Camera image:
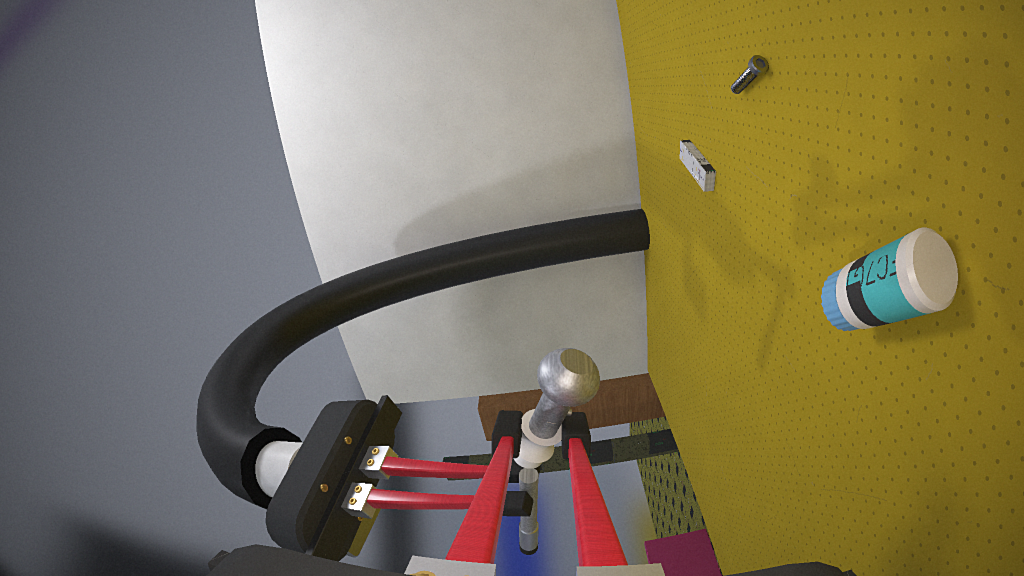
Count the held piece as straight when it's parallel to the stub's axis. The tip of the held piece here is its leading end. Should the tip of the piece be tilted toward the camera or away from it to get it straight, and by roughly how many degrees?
Toward the camera, 2°

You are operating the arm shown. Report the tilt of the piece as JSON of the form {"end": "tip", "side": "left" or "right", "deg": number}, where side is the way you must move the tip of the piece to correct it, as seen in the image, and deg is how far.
{"end": "tip", "side": "right", "deg": 16}

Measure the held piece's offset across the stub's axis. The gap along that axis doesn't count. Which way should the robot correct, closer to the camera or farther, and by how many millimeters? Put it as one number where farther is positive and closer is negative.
+2.1 mm

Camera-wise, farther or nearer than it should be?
Nearer

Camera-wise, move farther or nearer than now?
Farther
